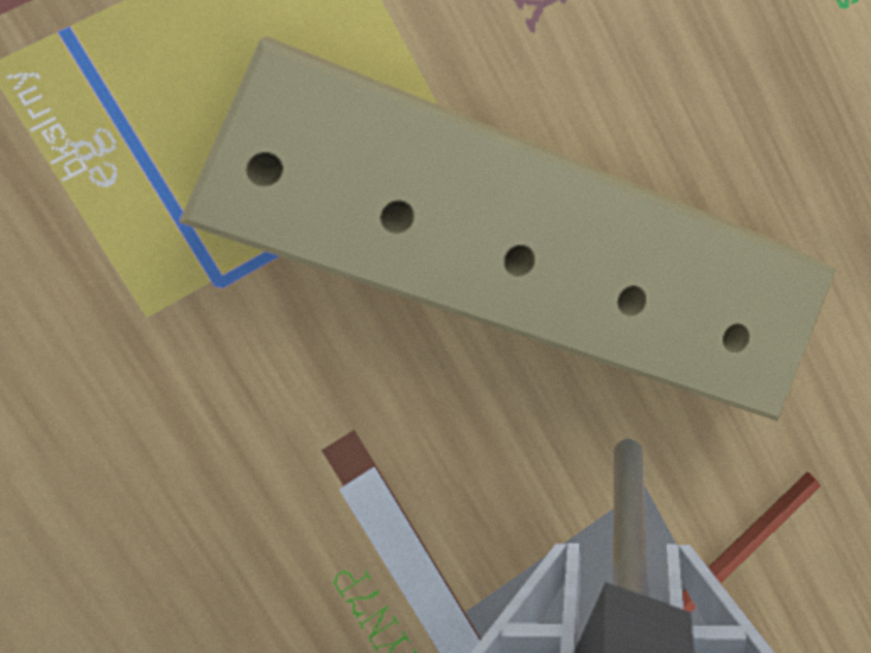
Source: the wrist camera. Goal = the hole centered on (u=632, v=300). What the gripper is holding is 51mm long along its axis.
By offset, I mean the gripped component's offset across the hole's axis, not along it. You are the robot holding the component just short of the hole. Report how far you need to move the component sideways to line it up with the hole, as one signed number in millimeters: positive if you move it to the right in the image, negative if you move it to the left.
+0.9 mm
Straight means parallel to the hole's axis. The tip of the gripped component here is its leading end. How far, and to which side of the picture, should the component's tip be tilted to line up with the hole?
18° to the left
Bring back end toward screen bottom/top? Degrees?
Toward screen top, 9°
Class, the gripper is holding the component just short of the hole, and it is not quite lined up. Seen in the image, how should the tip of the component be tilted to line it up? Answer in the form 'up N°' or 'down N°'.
down 9°
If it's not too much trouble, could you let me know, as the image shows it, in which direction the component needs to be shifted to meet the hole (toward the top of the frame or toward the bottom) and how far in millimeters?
Toward the top of the frame, 24.4 mm
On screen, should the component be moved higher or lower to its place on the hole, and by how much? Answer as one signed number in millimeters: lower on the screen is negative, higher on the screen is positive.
+24.4 mm
